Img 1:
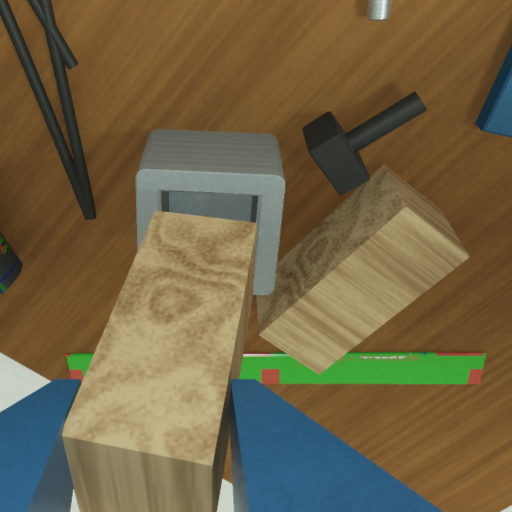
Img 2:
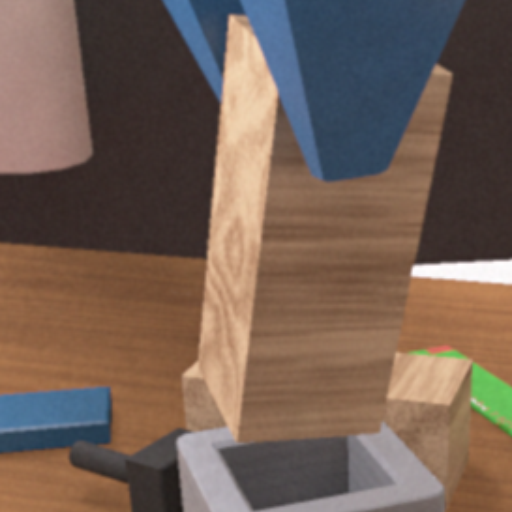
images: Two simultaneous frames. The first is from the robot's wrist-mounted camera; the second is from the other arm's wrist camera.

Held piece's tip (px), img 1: (205, 255)
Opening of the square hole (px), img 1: (207, 236)
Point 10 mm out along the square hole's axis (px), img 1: (206, 256)
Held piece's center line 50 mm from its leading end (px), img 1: (156, 428)
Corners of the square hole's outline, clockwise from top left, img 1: (160, 192), (258, 197), (251, 276), (161, 271)
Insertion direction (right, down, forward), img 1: [0.06, -0.46, 0.89]
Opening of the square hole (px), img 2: (304, 461)
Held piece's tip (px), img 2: (286, 399)
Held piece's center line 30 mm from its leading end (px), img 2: (309, 244)
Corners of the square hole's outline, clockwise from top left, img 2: (217, 444), (347, 421), (398, 481), (254, 508)
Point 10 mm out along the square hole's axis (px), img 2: (302, 413)
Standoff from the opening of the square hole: 13.5 mm
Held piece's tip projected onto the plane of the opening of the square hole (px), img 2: (289, 465)
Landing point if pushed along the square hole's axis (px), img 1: (207, 227)
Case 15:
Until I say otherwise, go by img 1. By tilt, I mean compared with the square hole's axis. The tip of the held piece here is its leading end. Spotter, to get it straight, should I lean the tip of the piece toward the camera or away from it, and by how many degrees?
Away from the camera, 8°
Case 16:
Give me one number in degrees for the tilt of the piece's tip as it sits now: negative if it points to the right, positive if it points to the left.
-8°
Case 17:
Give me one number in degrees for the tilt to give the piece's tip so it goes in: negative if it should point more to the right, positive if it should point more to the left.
+8°
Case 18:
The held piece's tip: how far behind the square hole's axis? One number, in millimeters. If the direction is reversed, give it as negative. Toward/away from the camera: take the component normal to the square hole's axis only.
-3.0
